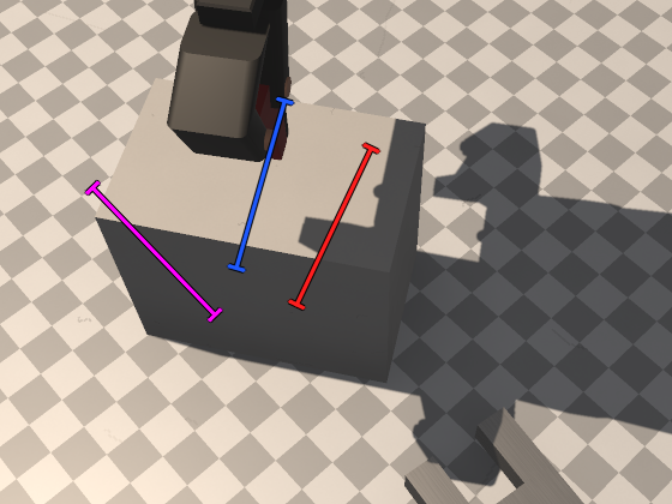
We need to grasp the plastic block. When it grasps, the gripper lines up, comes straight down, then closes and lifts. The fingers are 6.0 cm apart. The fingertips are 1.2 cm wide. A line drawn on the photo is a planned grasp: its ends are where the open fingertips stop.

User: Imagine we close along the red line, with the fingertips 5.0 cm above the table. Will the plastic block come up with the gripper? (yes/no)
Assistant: yes
